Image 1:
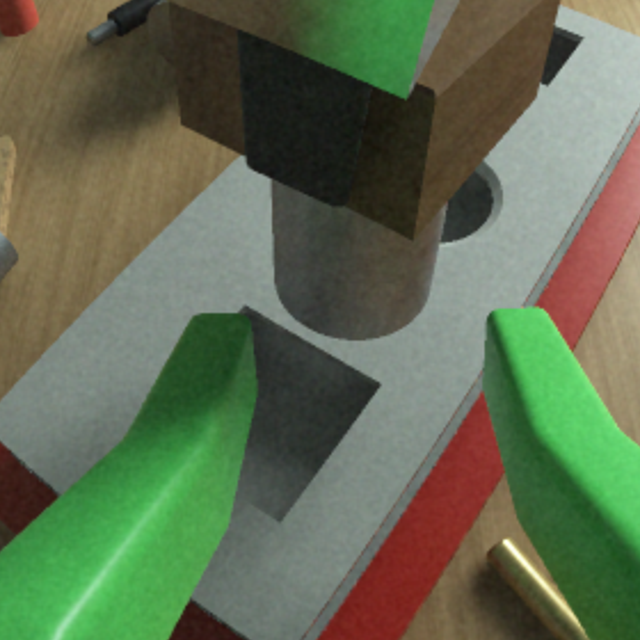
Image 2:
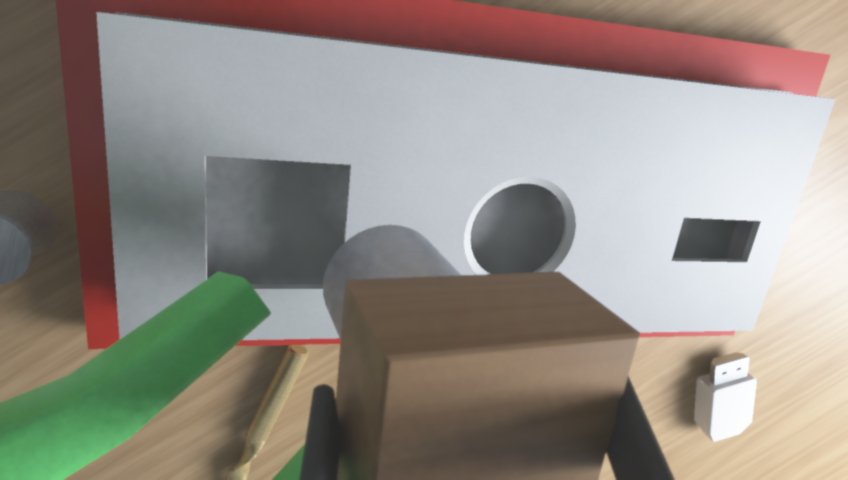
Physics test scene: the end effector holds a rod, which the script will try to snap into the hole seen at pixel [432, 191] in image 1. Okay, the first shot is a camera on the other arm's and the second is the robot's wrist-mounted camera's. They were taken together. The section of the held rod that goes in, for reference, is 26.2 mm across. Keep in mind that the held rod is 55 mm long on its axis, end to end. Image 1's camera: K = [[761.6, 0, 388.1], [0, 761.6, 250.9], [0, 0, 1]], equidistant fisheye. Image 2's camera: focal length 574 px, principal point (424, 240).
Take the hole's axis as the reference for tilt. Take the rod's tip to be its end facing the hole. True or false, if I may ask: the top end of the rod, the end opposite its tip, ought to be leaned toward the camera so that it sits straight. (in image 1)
True

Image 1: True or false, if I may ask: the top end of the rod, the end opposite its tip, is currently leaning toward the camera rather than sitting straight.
False

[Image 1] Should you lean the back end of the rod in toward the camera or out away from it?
toward

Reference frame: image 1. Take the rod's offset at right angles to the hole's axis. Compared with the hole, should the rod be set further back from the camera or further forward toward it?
Further back

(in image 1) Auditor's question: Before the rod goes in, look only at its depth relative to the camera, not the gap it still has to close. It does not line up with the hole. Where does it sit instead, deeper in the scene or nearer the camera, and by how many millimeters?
Nearer the camera, 36 mm

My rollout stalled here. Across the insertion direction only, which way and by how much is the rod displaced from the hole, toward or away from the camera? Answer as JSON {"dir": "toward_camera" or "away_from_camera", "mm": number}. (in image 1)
{"dir": "toward_camera", "mm": 36}

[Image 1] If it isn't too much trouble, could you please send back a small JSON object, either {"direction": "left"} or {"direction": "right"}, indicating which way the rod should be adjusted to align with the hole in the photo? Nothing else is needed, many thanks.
{"direction": "right"}

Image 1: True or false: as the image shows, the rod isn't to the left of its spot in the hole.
False

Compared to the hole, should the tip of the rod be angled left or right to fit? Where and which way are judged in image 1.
Right.

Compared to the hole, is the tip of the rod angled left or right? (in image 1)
Left.

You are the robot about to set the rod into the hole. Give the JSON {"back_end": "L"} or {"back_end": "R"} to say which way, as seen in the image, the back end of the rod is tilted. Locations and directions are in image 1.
{"back_end": "R"}
